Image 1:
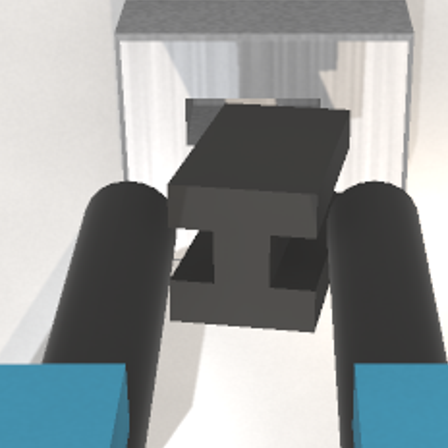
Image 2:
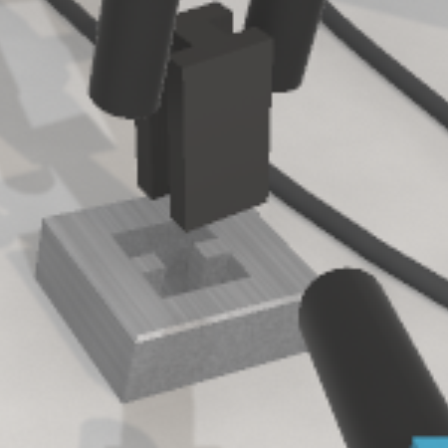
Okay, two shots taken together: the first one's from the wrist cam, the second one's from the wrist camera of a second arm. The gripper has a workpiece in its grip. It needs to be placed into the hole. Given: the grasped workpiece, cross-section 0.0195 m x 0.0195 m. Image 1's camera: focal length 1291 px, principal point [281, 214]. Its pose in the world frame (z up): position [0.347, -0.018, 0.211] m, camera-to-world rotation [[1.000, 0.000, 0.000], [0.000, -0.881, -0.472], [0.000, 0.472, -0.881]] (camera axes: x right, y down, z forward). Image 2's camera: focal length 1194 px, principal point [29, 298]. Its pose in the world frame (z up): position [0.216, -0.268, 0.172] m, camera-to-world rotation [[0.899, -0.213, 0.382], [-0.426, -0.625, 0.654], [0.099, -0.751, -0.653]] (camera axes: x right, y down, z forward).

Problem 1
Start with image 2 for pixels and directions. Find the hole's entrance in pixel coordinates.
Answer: [180, 255]

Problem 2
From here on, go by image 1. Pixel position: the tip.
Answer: [287, 166]

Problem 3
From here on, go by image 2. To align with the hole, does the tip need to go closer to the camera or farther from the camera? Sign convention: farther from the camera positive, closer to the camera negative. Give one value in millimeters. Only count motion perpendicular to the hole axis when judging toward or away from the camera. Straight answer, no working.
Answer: -7

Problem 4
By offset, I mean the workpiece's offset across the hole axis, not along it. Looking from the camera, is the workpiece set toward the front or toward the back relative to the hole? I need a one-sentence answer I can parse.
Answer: It is set toward the back.

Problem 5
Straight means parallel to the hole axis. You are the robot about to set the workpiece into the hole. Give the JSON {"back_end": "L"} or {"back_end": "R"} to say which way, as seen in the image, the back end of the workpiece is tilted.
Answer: {"back_end": "L"}

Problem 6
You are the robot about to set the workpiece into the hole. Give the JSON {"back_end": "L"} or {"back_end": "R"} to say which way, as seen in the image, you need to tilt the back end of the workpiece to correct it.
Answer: {"back_end": "R"}

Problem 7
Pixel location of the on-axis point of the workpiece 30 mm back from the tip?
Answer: [200, 65]

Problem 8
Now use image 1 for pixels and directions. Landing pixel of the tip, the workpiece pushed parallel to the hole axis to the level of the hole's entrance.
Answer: [286, 135]

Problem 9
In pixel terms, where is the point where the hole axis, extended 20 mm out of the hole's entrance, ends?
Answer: [250, 217]

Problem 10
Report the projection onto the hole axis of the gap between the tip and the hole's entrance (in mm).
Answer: 11 mm

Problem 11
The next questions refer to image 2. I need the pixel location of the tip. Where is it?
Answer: [201, 194]

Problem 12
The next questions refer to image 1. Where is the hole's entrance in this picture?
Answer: [253, 159]

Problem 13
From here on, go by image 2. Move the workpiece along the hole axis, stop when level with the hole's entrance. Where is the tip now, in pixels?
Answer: [191, 237]

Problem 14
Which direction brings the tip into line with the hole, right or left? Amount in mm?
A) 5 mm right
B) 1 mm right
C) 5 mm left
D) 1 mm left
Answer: D

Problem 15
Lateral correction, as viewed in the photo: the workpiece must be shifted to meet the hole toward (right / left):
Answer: Left

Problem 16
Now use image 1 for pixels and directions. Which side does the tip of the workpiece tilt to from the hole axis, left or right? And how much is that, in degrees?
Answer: Right, 9.5 deg

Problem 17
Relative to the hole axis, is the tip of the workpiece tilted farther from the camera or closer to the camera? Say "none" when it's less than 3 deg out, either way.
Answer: Farther

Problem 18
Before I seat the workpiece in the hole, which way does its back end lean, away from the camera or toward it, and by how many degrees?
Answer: Toward the camera, by 6.4 degrees.
